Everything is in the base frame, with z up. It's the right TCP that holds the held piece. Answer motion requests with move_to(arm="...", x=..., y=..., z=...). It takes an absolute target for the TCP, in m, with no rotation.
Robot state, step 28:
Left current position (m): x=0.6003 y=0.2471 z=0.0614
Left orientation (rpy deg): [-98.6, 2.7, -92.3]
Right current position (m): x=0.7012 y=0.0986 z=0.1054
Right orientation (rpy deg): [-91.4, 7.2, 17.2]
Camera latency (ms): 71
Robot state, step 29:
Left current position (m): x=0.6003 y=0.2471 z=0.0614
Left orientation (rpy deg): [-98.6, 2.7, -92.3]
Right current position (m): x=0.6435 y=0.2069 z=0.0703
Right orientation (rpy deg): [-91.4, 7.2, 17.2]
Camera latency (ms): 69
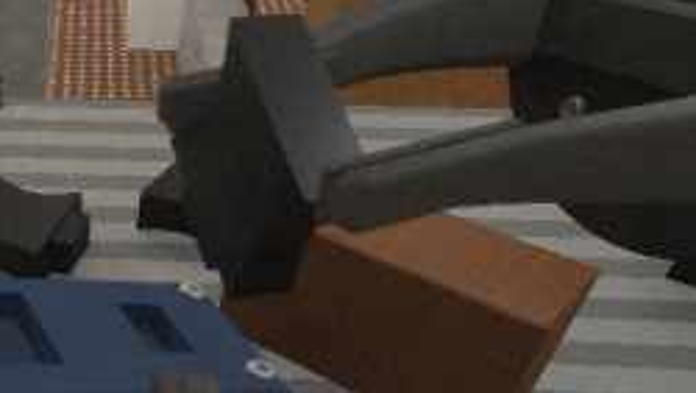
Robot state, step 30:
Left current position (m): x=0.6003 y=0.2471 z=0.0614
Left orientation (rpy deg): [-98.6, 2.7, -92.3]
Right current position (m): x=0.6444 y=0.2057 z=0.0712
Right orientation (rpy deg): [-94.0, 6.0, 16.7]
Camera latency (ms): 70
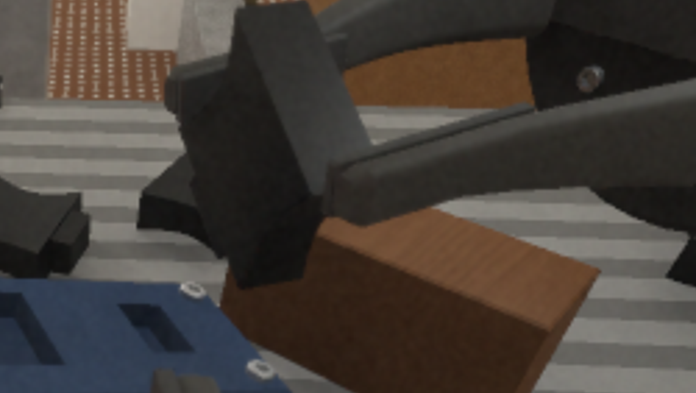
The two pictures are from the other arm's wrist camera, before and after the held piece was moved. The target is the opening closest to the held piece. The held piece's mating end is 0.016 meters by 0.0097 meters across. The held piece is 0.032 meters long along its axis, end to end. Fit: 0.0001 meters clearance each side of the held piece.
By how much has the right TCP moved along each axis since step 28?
x=-0.0568 y=0.1071 z=-0.0342
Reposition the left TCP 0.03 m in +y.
move_to(arm="left", x=0.6003, y=0.2771, z=0.0614)
